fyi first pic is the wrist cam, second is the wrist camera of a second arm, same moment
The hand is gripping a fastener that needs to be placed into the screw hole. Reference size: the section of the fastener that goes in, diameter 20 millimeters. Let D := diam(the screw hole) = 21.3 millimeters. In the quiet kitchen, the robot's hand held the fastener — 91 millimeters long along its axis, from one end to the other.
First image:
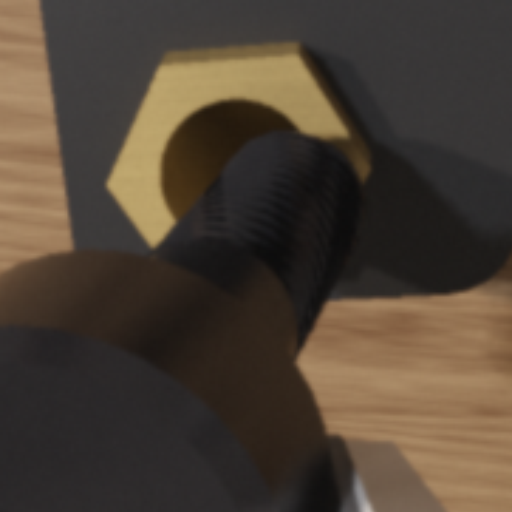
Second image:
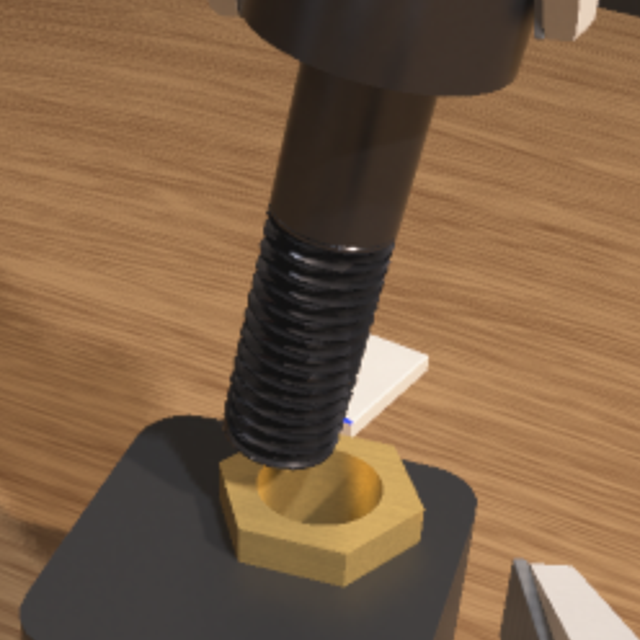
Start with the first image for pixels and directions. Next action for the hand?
Swing the fastener's rear end 10 deg to the right, pivoting on its tip. Shift the fastener 8.1 mm to the left. Then push it straight in.
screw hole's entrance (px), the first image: [236, 177]
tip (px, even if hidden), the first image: [293, 203]
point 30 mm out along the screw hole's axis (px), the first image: [219, 259]
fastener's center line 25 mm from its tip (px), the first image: [248, 269]
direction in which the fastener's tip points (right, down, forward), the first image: [0.30, -0.48, 0.82]
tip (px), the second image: [279, 433]
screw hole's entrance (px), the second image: [320, 485]
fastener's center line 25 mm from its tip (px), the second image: [309, 312]
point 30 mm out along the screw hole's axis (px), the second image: [330, 331]
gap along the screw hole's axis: 7.8 mm
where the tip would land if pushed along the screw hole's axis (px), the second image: [277, 470]
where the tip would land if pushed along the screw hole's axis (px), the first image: [295, 184]

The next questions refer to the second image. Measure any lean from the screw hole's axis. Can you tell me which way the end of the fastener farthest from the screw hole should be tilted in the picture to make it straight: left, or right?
Left

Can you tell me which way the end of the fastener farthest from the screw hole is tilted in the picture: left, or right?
Right

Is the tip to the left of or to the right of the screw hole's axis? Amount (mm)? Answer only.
7.3 mm left

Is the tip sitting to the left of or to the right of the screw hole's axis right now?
left
